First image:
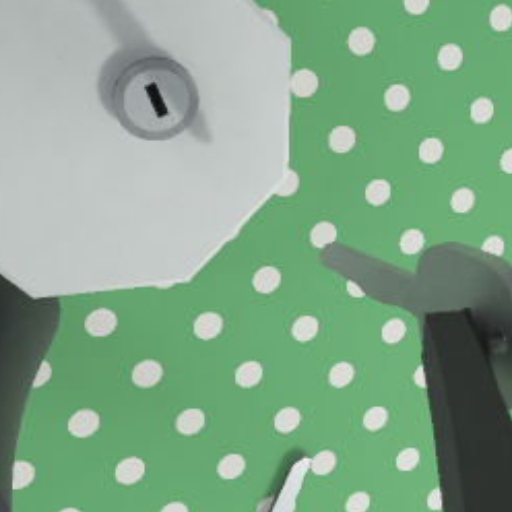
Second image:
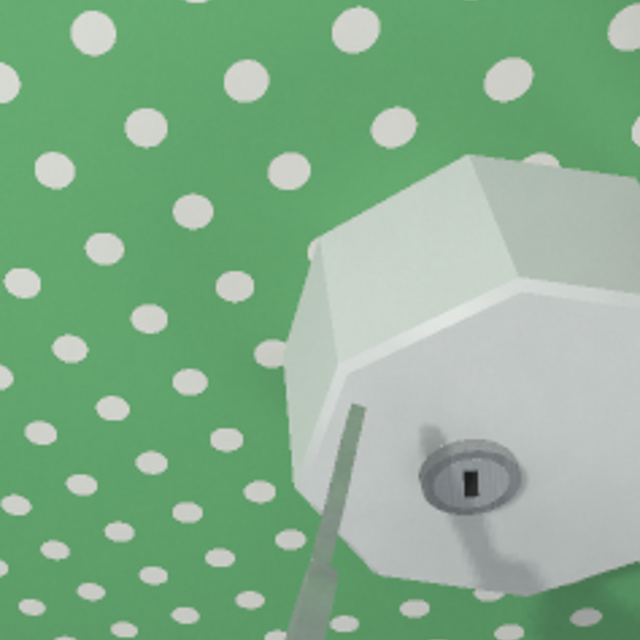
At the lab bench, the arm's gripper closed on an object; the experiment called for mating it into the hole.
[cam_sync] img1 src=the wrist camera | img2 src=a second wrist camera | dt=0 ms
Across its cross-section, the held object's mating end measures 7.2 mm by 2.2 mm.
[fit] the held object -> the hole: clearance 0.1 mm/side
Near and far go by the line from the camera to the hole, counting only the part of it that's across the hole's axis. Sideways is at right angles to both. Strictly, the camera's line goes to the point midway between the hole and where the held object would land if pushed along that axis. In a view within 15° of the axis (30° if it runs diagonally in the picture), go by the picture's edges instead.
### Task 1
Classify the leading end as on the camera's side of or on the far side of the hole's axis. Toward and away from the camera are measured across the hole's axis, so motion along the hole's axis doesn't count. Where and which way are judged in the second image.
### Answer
camera's side
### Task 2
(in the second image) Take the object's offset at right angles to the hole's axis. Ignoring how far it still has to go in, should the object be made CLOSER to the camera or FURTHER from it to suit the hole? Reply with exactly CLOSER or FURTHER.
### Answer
FURTHER
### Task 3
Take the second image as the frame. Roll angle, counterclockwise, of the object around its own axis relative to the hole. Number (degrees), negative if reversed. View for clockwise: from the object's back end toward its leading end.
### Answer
-19
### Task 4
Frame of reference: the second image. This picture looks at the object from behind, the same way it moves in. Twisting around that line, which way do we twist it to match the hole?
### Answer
Counterclockwise.
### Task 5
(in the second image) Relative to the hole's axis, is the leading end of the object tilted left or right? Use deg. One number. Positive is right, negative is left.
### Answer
16
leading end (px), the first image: [324, 256]
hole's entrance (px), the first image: [156, 100]
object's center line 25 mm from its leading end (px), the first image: [398, 289]
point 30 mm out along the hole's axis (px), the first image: [170, 132]
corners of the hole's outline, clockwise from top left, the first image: [143, 86], [155, 81], [169, 113], [158, 118]
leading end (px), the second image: [357, 409]
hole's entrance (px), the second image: [471, 483]
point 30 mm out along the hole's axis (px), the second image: [509, 625]
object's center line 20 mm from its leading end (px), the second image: [331, 516]
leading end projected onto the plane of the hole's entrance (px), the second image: [344, 333]
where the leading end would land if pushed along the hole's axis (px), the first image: [300, 226]
